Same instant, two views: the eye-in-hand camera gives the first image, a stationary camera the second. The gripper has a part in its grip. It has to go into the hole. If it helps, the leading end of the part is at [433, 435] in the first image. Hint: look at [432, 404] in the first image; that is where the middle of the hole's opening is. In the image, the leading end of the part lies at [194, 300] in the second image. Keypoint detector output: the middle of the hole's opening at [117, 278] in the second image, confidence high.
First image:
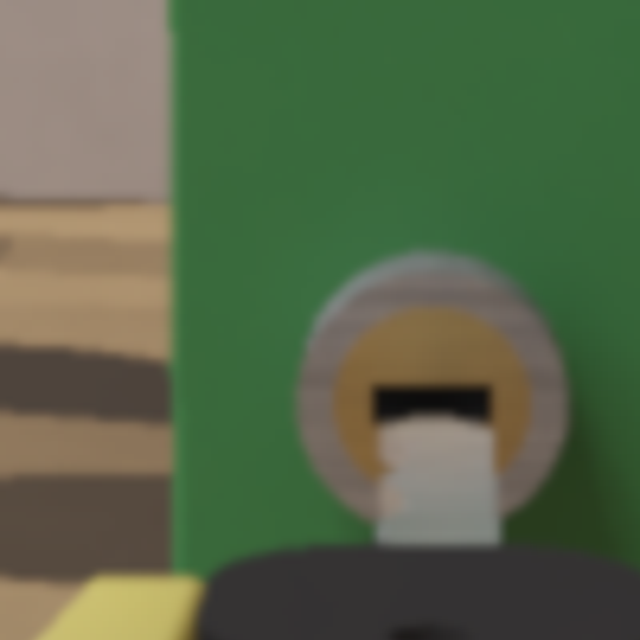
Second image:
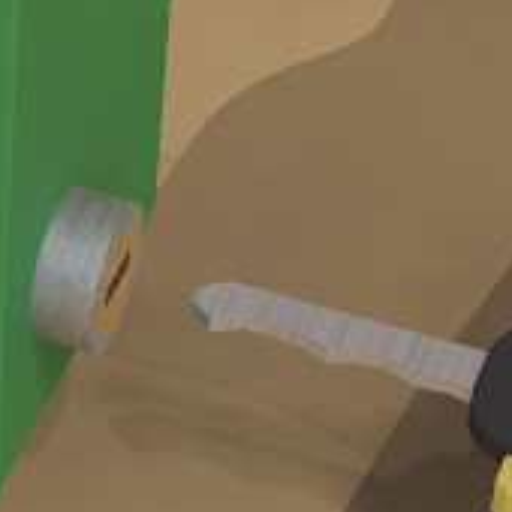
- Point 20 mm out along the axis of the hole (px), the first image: [431, 471]
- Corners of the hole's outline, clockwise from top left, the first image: [372, 382], [492, 384], [492, 425], [372, 424]
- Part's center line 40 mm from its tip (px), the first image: [431, 602]
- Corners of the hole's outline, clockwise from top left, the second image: [129, 248], [128, 266], [104, 309], [106, 290]
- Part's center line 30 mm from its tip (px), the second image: [446, 370]
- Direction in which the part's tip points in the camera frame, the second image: [-0.94, -0.25, 0.22]
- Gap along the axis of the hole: 9.3 mm
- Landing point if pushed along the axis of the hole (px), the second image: [117, 278]
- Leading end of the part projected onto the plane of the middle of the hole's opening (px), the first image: [433, 405]
